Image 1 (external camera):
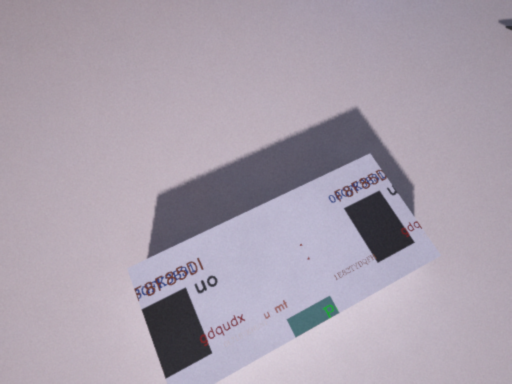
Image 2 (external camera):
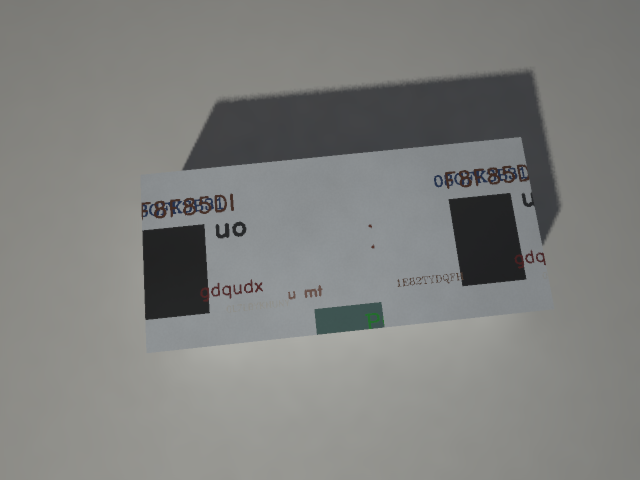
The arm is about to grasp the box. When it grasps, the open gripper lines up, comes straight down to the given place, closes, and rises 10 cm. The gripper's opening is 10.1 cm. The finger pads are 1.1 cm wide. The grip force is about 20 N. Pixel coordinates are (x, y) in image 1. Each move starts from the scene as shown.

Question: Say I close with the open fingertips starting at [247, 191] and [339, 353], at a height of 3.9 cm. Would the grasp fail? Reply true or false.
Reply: true

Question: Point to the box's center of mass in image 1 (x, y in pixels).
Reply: [283, 265]

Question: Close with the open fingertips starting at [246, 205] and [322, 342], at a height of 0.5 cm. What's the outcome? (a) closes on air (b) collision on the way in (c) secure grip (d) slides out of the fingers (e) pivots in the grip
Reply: c

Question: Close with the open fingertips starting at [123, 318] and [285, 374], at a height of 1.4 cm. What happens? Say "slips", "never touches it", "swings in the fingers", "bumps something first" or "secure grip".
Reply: slips
